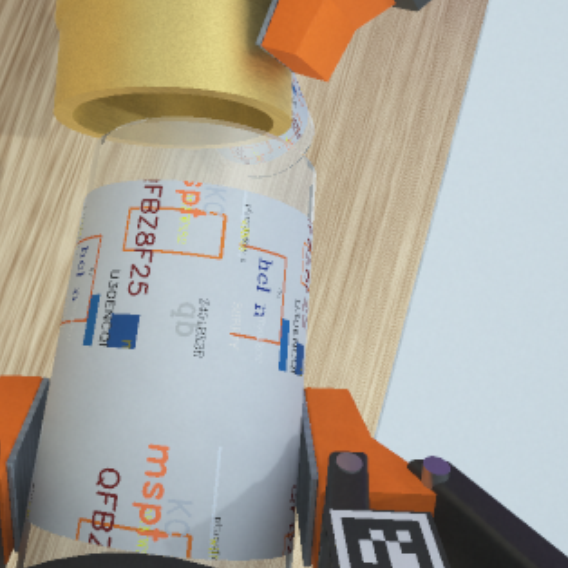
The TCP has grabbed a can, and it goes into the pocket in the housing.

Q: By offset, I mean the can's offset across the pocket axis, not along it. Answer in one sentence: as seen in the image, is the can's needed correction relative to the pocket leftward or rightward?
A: Its needed correction is leftward.
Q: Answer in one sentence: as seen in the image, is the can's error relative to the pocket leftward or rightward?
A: Its error is rightward.
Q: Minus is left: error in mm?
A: 8.2 mm
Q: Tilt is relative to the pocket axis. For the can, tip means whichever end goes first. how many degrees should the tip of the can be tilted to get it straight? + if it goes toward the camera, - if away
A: +9°
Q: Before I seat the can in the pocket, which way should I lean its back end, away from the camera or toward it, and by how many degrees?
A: Away from the camera, by 9 degrees.
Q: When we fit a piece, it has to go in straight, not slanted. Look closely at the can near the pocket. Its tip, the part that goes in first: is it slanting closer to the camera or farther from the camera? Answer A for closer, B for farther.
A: B
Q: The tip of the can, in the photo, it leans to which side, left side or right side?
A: right
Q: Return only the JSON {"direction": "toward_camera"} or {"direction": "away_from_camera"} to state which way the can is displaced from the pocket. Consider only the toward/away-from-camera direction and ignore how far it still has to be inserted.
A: {"direction": "toward_camera"}
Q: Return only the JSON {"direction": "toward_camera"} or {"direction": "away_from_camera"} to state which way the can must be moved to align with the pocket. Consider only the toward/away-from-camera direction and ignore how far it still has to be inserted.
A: {"direction": "away_from_camera"}
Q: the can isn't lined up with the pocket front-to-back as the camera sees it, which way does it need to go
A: back, away from the camera
